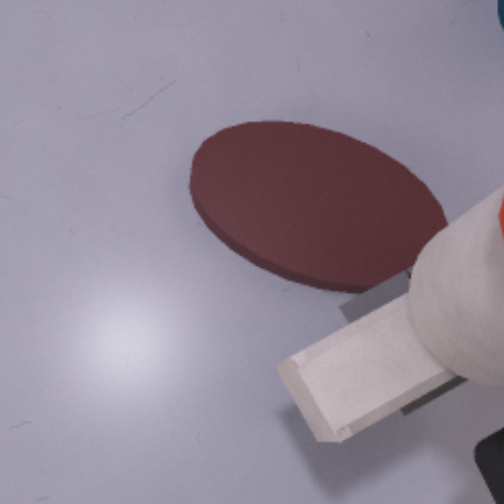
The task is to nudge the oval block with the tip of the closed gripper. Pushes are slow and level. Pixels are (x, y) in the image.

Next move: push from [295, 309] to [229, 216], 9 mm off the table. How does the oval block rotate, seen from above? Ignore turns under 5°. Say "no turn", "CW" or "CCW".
CW
